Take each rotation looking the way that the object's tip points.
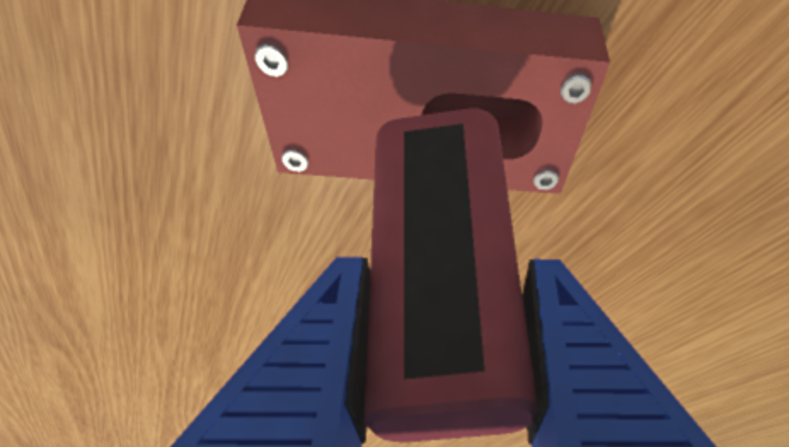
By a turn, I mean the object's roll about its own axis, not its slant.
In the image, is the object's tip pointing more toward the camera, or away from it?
away

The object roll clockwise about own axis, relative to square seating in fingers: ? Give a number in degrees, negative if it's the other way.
-8
